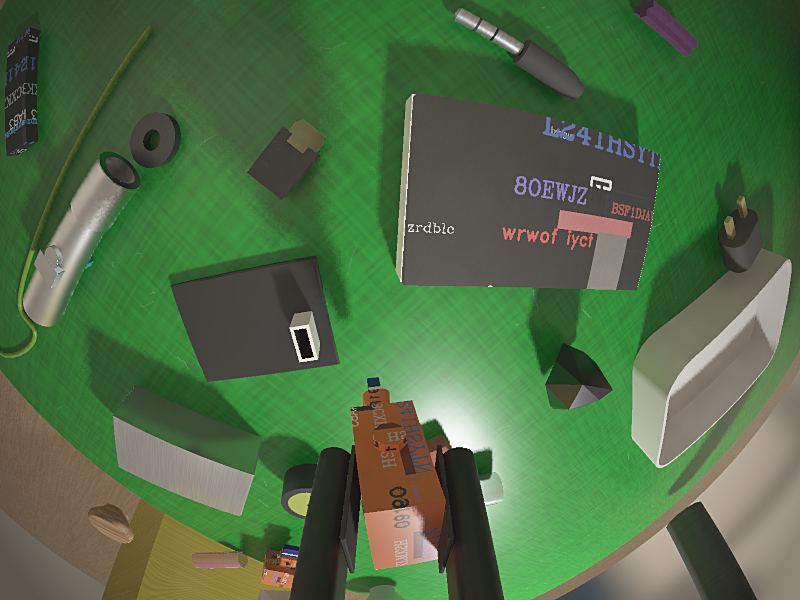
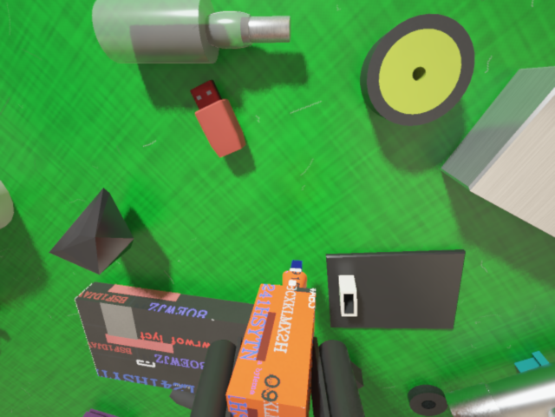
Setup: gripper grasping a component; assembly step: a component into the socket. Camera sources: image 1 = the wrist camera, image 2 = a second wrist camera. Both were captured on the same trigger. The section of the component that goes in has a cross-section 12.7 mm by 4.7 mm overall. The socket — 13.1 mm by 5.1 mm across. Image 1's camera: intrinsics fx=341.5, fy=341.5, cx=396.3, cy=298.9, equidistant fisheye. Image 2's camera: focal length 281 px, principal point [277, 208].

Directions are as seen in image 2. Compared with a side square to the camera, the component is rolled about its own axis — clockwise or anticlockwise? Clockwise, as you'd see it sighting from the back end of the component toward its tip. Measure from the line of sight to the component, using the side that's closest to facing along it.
anticlockwise
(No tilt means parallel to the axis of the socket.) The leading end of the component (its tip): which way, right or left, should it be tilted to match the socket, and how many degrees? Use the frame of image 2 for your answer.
Left, 2°
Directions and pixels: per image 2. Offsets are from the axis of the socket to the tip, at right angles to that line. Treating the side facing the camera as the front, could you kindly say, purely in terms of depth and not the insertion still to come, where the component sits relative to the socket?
In front of it
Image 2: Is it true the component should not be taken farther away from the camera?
No
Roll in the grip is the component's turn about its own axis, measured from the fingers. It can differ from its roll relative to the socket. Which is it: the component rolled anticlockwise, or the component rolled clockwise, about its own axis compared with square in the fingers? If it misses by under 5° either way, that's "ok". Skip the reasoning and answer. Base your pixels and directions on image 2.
ok
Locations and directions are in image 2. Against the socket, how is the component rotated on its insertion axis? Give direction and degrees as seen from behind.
Clockwise 6°
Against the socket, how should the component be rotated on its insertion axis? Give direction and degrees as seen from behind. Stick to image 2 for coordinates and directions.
Anticlockwise 6°
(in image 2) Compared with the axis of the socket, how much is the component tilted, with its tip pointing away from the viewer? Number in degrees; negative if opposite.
-1
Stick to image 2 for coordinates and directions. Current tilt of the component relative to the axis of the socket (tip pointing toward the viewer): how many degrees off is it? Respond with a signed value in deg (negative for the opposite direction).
1
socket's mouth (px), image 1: [303, 344]
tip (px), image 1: [373, 388]
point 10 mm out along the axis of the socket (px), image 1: [300, 357]
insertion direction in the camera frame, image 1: [-0.13, -0.37, 0.92]
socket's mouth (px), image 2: [348, 304]
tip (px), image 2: [297, 270]
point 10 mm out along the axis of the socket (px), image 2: [351, 319]
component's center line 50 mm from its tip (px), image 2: [280, 368]
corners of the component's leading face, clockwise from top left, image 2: [293, 259], [302, 260], [301, 279], [293, 279]
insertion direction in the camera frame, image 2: [0.13, -0.40, 0.91]
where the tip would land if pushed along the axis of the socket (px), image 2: [298, 265]
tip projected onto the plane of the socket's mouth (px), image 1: [372, 383]
